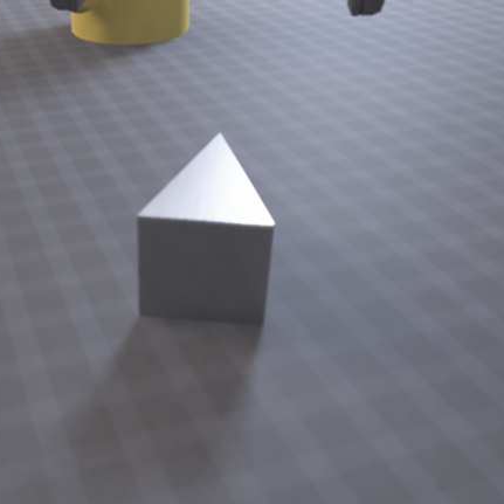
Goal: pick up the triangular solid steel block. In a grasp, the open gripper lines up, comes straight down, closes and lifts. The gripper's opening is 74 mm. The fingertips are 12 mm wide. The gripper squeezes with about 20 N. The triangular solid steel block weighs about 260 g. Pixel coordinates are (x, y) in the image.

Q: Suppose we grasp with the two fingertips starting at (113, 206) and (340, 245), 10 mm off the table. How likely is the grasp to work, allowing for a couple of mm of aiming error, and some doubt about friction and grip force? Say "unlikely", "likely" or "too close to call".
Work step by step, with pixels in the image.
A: Way in: clear.
The fingers overlap it by 22 mm from their tips.
Width at the pads: 16 mm
Once gripped, the pads press on it about 15° from head-on.
Weight: about 260 g
Center of mass: (208, 236), 18 mm horizontally from the middle of where it's gripped
The pads can hold that.
Answer: likely
